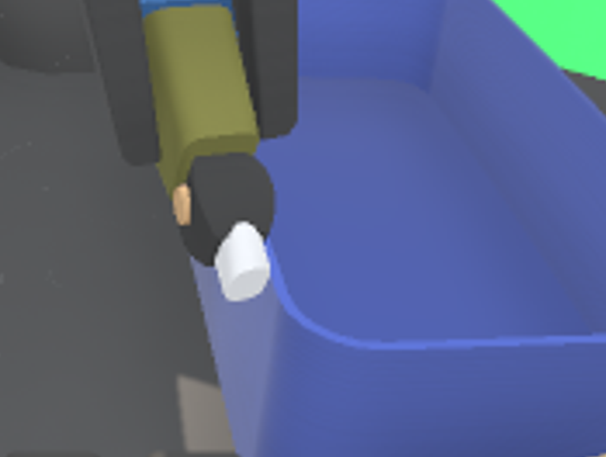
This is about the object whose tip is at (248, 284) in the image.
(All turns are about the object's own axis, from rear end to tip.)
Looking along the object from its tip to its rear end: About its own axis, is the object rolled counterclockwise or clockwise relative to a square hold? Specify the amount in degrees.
clockwise, 9 deg

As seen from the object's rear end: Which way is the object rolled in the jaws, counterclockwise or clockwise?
counterclockwise

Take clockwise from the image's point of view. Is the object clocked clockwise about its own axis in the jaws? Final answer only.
yes
